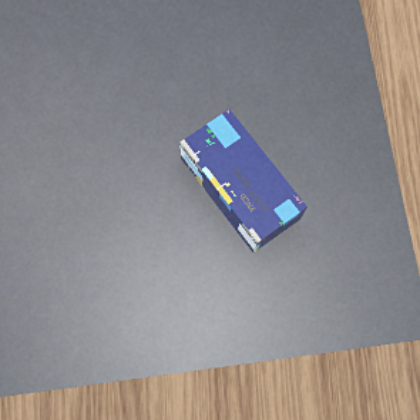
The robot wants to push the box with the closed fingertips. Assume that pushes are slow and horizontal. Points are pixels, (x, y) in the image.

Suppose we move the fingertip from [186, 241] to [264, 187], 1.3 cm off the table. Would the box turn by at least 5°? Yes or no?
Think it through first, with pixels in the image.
In the image, it goes mostly right.
The center of mass is at [241, 181].
The push's line passes below the center of mass.
Pushing right, below the center of mass, turns it counterclockwise.
Answer: Yes
